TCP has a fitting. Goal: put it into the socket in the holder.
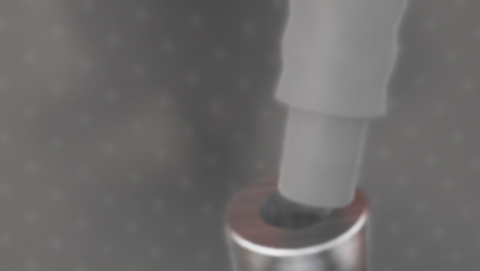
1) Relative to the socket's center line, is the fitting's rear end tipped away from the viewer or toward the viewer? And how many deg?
Away, 17 deg

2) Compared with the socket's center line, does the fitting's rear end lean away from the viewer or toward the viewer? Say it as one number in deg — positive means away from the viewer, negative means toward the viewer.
17

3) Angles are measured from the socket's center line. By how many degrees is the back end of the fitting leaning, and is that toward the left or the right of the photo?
14°, toward the right.

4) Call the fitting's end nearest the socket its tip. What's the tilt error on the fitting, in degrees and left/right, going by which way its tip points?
14° left

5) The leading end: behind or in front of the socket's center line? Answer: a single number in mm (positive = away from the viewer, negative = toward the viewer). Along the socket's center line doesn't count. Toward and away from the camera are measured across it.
-2.1

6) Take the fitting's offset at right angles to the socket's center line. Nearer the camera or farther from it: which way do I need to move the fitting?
Farther from it.

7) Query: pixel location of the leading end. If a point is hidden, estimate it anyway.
[315, 195]

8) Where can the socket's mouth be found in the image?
[295, 207]

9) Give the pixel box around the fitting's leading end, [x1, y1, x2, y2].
[277, 183, 352, 208]

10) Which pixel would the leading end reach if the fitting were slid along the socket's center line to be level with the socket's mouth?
[316, 216]

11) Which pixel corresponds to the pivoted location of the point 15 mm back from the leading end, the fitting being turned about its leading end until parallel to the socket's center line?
[303, 52]

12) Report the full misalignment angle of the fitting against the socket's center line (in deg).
21 deg
